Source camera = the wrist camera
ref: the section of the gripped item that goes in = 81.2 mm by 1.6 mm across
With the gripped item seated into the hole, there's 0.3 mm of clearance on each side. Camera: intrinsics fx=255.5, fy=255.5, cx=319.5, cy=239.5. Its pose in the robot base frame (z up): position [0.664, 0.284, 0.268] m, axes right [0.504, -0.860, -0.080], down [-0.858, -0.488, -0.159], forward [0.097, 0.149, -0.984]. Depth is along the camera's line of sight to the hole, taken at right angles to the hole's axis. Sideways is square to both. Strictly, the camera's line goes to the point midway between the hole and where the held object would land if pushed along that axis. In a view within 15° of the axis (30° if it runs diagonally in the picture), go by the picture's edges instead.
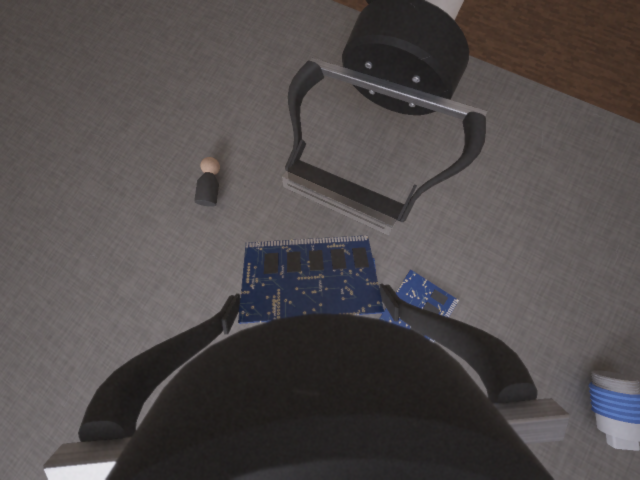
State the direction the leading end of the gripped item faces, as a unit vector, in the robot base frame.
[0.73, 0.56, -0.39]
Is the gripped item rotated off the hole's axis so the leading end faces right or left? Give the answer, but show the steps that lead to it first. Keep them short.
Leading end at [307, 239]
30 mm back along its center line: [310, 280]
If it were straight, that would be at [282, 274]
The difference has a component of 26.0 px right
At about 1.65 px/mm, that's 26.0 / 1.65 = 15.8 mm
Its tail end leans asin(15.8 / 30) = 32° that way, so its leading end points left
So: left
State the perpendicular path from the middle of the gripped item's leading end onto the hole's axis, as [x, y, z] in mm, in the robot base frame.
[-1.1, -0.4, -2.6]
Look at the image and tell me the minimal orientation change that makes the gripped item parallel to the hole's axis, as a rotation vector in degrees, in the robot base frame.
[-13, -4, -31]
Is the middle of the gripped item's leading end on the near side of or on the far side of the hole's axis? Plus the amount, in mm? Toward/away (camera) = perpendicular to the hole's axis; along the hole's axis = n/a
2.6 mm to the near side
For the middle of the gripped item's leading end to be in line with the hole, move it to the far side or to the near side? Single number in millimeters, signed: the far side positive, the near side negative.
2.6
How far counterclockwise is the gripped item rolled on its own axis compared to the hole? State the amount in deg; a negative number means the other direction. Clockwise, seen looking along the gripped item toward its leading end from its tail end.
2
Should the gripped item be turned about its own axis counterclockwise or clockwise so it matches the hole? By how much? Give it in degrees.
2 degrees clockwise
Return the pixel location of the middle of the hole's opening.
[333, 205]
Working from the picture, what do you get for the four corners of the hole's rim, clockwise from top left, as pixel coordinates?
[288, 183], [383, 226], [382, 228], [288, 185]
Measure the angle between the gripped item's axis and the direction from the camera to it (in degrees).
57
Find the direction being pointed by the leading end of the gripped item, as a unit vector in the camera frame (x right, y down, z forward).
[-0.08, -0.84, 0.54]
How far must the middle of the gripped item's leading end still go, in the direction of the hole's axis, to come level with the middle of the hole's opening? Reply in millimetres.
37.0 mm
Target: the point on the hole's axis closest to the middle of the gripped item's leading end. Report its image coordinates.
[307, 241]
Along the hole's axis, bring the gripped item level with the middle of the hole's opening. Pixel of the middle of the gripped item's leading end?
[333, 202]
